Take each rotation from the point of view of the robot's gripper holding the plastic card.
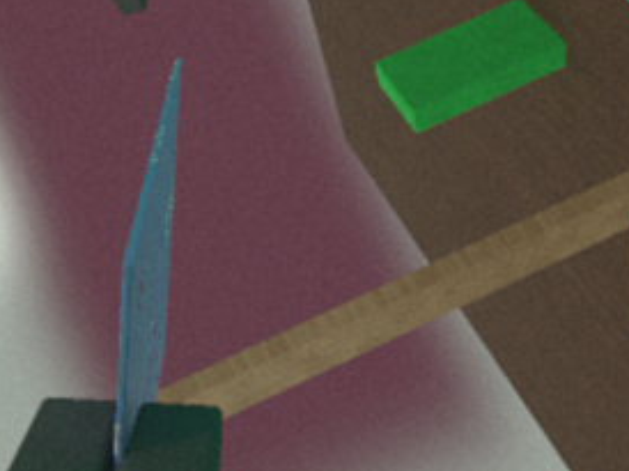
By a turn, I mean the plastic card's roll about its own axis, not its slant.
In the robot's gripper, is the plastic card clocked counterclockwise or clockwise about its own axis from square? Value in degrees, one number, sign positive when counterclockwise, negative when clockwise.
-2
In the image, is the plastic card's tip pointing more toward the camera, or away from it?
Away
